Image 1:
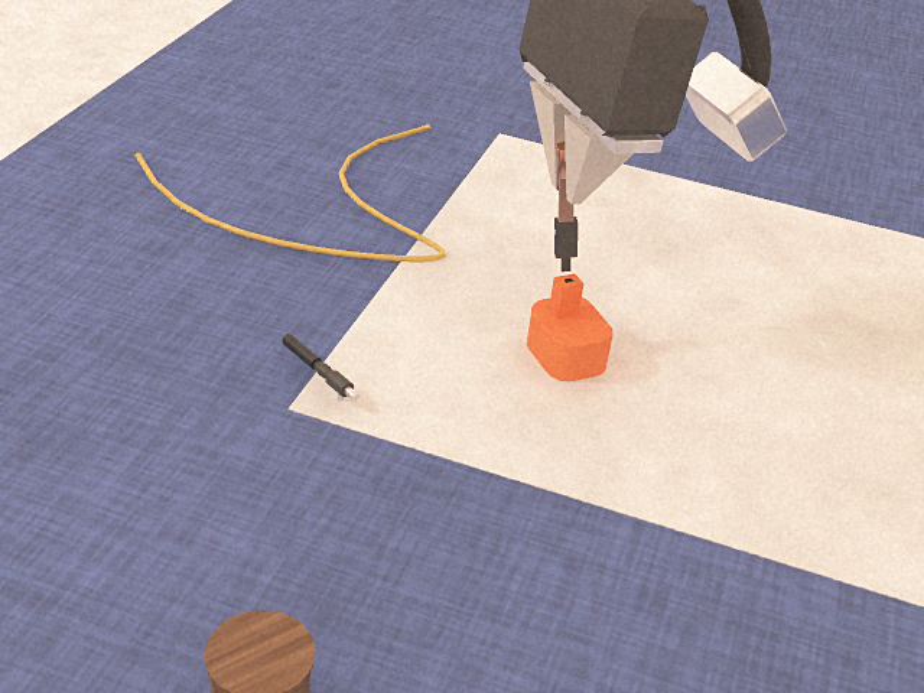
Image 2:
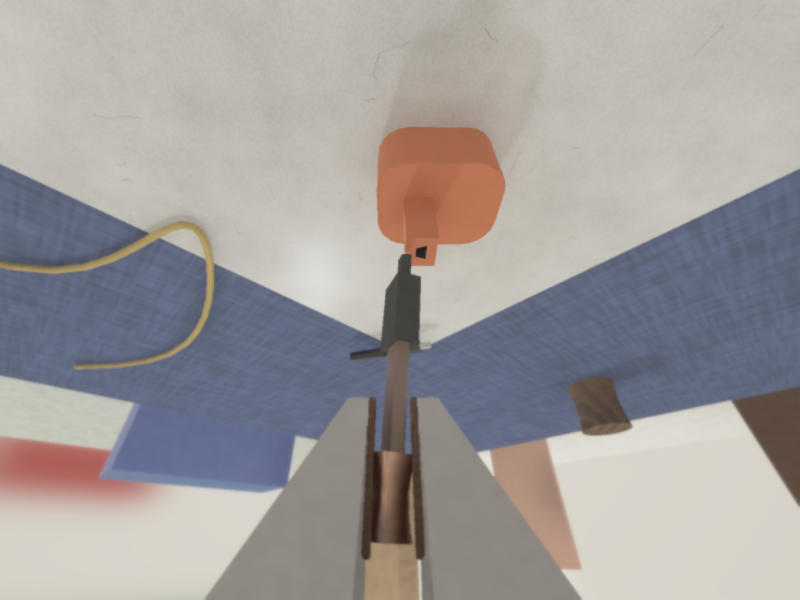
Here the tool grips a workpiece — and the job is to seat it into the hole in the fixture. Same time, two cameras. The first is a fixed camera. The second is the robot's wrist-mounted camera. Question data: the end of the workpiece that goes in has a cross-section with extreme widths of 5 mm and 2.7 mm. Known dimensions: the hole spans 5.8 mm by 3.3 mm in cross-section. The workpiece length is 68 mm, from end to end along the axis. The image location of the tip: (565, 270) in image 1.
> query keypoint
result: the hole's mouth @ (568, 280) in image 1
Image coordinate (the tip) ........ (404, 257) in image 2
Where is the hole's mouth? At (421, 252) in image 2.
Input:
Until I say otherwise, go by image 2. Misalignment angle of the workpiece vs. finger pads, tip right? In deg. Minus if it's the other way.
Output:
4
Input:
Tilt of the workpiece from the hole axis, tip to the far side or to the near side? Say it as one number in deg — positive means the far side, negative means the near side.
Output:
-6
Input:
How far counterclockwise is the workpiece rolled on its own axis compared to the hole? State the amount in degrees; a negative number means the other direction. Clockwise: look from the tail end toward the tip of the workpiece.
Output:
-20
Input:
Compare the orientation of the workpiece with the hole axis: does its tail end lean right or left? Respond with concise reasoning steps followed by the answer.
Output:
Tip at (404, 257)
50 mm back along its center line: (392, 440)
If it were straight, that would be at (411, 435)
The difference has a component of 20.1 px left
At about 4.77 px/mm, that's 20.1 / 4.77 = 4.2 mm
Its tail end leans asin(4.2 / 50) = 5° that way, so its tip points right
Answer: left
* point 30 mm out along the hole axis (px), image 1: (577, 228)
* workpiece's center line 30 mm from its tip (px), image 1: (566, 216)
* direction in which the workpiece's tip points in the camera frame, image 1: [0.04, 0.81, 0.58]
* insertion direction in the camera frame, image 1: [-0.09, 0.80, 0.60]
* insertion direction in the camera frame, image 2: [-0.01, -0.80, 0.61]
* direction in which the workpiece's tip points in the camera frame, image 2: [0.07, -0.85, 0.51]
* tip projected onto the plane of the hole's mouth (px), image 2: (404, 251)
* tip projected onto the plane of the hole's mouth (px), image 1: (564, 274)
